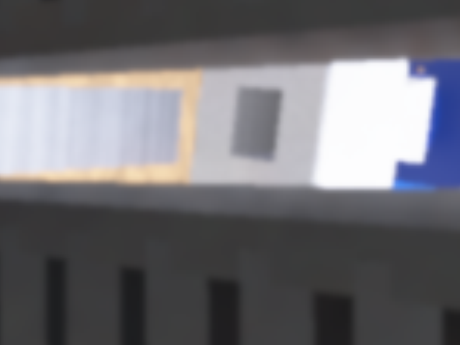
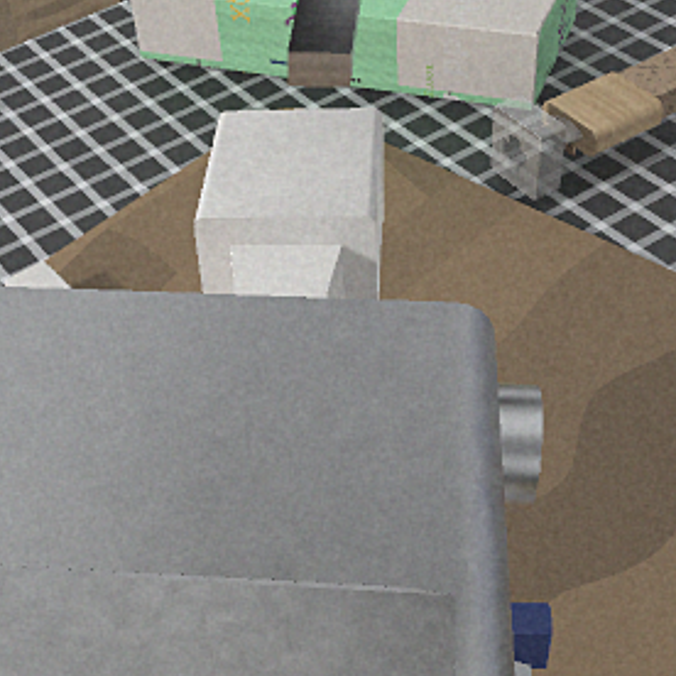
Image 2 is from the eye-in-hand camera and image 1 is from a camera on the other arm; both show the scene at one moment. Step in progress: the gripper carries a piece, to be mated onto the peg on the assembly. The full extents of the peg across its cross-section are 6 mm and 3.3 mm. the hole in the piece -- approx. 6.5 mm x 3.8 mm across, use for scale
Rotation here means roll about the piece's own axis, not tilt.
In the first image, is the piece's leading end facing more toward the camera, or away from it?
Toward
